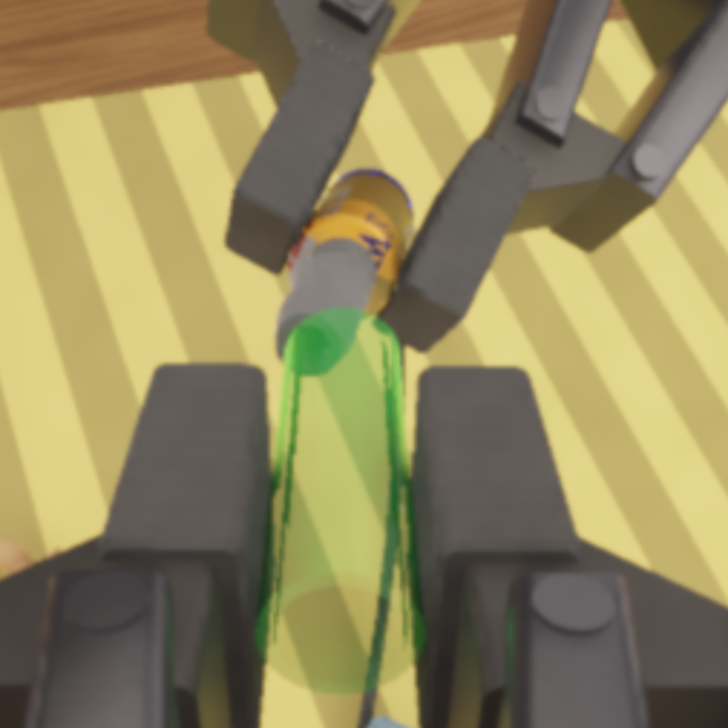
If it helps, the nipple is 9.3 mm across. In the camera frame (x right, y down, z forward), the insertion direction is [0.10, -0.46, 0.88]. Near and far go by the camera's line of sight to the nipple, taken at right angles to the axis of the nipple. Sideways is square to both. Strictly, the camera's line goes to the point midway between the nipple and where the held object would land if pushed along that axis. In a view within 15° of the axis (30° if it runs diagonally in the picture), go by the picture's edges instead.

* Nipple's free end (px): (307, 345)
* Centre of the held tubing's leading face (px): (342, 358)
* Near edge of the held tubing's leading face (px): (363, 309)
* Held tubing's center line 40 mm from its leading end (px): (340, 626)
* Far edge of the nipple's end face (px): (295, 374)
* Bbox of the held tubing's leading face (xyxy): [284, 306, 399, 407]
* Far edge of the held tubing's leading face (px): (321, 404)
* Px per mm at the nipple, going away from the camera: 8.8
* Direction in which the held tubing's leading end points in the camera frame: [-0.01, -0.59, 0.81]
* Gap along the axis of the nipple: 2.4 mm
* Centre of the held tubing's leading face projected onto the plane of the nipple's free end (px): (345, 350)
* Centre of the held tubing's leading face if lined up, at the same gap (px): (303, 353)
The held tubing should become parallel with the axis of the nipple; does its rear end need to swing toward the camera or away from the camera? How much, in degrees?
Toward, 6°
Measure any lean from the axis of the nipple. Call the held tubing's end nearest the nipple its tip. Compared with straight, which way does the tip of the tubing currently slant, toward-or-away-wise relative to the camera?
Toward the camera
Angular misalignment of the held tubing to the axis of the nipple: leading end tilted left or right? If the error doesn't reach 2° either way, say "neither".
Left
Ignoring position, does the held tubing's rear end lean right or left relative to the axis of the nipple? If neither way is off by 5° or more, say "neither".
Right
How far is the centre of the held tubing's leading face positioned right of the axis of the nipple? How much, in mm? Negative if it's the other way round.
3.9
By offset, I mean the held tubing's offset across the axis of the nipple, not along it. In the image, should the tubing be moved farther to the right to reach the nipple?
No
